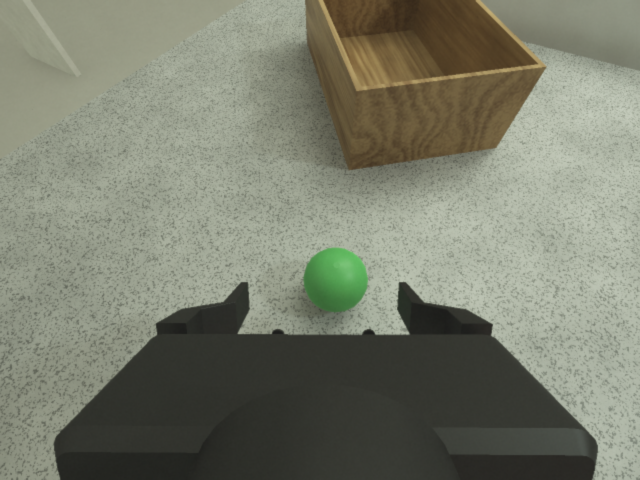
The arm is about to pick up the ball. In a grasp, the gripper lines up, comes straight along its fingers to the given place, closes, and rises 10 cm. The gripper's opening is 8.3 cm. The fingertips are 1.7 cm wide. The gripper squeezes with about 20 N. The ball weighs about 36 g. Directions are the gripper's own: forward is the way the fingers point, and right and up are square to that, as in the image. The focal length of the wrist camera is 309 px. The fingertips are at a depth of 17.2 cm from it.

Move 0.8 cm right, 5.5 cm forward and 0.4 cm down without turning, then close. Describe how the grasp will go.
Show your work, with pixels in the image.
Open fingertips: [278, 270] and [391, 270]
Their height above the table: 3.5 cm
Way in: clear.
The fingers overlap it by 1.8 cm from their tips.
Width at the pads: 4.5 cm
Once gripped, the pads press on it about 15° from head-on.
Weight: about 36 g
Center of mass: [335, 279]
The pads can hold that.
Answer: It's held firmly, and lifts cleanly.
